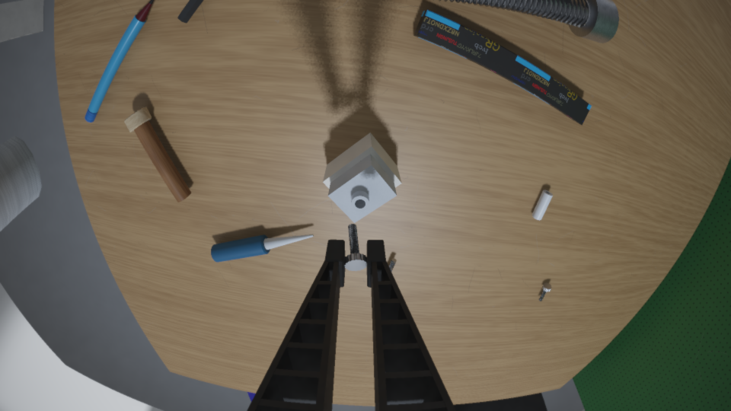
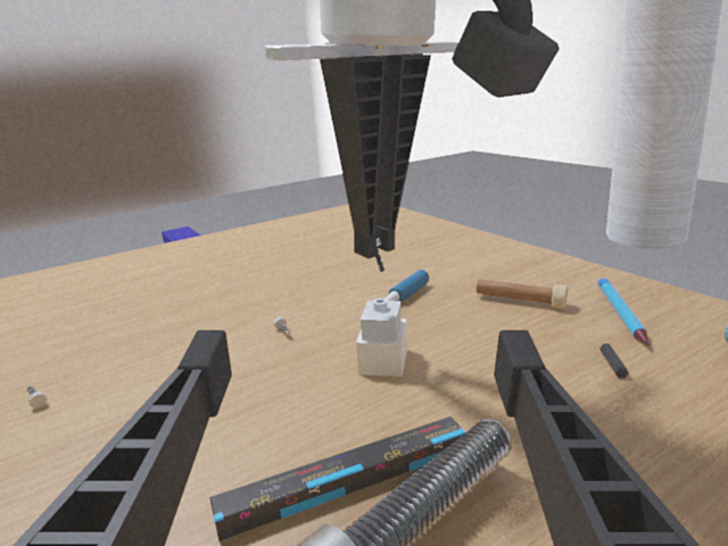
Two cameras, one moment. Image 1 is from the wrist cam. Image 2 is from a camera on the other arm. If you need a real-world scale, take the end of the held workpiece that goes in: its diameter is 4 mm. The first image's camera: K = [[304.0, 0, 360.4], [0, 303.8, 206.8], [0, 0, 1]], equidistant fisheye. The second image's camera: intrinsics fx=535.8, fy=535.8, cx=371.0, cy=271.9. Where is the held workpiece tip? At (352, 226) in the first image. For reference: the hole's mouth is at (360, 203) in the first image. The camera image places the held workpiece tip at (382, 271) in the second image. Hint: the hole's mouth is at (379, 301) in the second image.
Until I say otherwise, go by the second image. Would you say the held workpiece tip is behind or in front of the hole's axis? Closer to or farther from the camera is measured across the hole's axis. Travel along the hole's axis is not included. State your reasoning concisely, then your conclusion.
The second image: tip at (382, 271), hole at (379, 301)
The first image: tip at (352, 226), hole at (360, 203)
Let g be the gap along the axis, d the offset away from the second image's camera, and s the offset to the right in the second image
s ≈ 2.9 mm
In the second image it looks 18.8 mm out along the axis: 0.91 g + 0.41 d = 18.8
In the first image it looks -3.6 mm across the axis (right is positive): -0.67 d - 0.74 s = -3.6
Solving: g = 19.7 mm, d = 2.2 mm
Final answer: behind

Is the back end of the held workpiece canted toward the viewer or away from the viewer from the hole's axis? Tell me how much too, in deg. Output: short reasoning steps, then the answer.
If it were straight, the held workpiece would be seen about 69° from end-on
It's seen about 78° from end-on
Its back end leans 78 - 69 = 9° away from the viewer, so its tip points toward the viewer
Final answer: away, 9°

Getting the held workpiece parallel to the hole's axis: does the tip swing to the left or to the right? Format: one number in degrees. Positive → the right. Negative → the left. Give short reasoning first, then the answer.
Tip at (382, 271)
10 mm back along its center line: (377, 256)
If it were straight, that would be at (382, 256)
The difference has a component of 4.3 px to the left
At about 1.59 px/mm, that's 4.3 / 1.59 = 2.7 mm
Its back end leans asin(2.7 / 10) = 16° that way, so its tip points to the right
Final answer: -16

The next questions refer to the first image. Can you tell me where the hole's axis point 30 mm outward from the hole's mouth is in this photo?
(360, 241)

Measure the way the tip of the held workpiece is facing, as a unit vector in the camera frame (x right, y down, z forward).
[-0.09, -0.76, 0.65]

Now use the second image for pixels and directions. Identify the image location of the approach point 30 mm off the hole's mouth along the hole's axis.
(377, 257)

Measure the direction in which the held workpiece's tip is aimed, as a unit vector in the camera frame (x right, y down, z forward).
[0.32, 0.93, 0.20]

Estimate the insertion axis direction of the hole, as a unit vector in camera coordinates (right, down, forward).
[0.06, 0.93, 0.36]

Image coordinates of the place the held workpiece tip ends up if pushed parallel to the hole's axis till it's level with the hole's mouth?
(384, 299)

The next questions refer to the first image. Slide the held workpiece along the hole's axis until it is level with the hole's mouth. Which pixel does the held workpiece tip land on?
(353, 203)

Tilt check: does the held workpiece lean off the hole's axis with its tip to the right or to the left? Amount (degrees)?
left, 6°

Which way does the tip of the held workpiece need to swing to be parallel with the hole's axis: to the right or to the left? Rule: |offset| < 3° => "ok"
right

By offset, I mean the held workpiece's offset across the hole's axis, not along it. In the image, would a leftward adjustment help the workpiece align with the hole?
No

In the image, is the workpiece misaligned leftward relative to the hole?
Yes

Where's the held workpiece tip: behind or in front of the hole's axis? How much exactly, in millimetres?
in front, 0.3 mm
